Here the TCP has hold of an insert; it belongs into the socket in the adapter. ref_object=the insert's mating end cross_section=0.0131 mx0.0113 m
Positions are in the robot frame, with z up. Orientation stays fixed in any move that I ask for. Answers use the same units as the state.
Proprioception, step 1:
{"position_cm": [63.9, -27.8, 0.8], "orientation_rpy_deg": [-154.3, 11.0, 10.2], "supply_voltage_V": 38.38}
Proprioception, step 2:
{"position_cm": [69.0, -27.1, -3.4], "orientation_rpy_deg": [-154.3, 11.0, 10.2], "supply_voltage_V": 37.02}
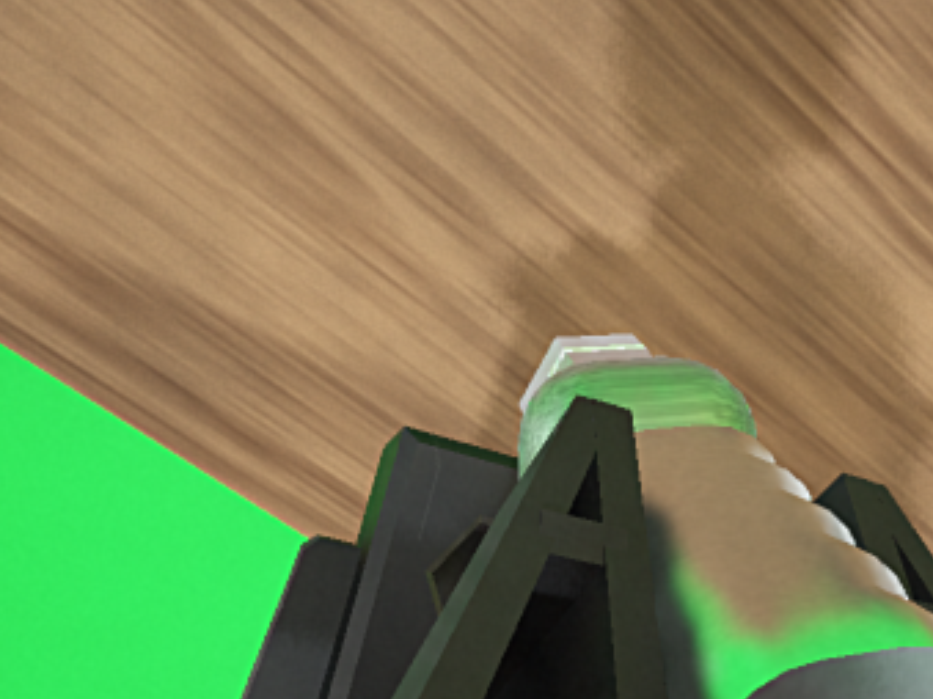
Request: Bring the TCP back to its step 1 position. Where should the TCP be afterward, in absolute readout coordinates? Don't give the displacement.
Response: [63.9, -27.8, 0.8]
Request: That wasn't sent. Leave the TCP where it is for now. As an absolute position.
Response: [69.0, -27.1, -3.4]
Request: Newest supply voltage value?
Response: 37.02 V
